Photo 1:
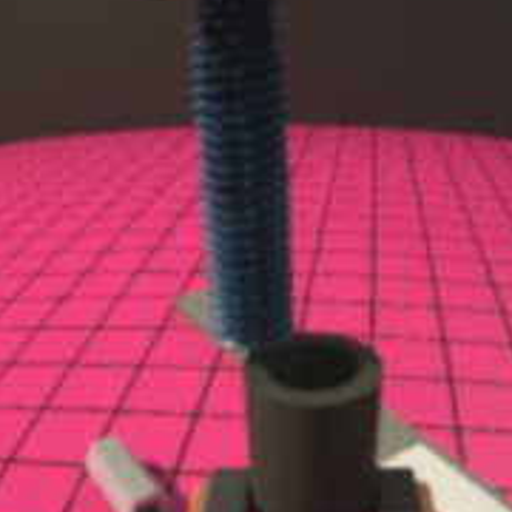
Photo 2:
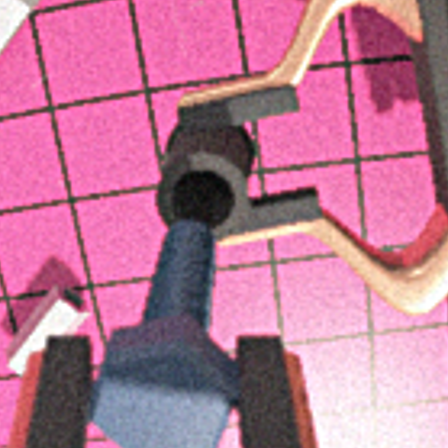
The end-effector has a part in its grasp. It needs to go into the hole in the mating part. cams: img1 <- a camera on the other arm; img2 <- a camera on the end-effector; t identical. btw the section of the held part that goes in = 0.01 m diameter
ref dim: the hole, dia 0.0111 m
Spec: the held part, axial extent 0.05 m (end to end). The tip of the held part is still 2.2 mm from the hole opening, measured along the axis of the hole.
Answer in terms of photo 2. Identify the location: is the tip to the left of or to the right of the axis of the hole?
left

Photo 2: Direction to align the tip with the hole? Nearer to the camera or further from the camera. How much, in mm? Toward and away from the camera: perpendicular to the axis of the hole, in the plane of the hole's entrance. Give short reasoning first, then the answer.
Photo 2: tip at [189, 246], hole at [202, 200]
Photo 1: tip at [254, 332], hole at [312, 364]
Let g be the gap along the axis, d the offset away from photo 2's camera, and s the offset to the right in photo 2
s ≈ -0.9 mm
In photo 2 it looks 8.2 mm out along the axis: 0.29 g + 0.96 d + 0.01 s = 8.2
In photo 1 it looks 3.9 mm out along the axis: 0.85 g + 0.2 d - 0.48 s = 3.9
Solving: g = 2.2 mm, d = 7.9 mm
Answer: 7.9 mm nearer

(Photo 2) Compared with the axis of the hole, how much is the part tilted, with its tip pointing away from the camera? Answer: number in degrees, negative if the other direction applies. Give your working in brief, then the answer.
Tip at [189, 246]
50 mm back along its center line: [160, 409]
If it were straight, that would be at [162, 405]
The difference has a component of 4.7 px further from the camera
At about 7.6 px/mm, that's 4.7 / 7.6 = 0.6 mm
Its tail end leans asin(0.6 / 50) = 1° that way, so its tip points nearer to the camera
Answer: -1
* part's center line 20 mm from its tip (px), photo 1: [244, 166]
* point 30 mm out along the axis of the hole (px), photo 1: [312, 99]
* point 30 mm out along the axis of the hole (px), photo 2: [192, 265]
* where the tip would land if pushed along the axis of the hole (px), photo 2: [190, 242]
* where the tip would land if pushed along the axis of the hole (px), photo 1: [254, 348]

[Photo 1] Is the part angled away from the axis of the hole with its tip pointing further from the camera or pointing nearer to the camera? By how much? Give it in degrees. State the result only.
0 degrees

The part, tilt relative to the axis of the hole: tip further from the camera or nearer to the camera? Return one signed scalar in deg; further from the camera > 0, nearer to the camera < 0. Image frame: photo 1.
0
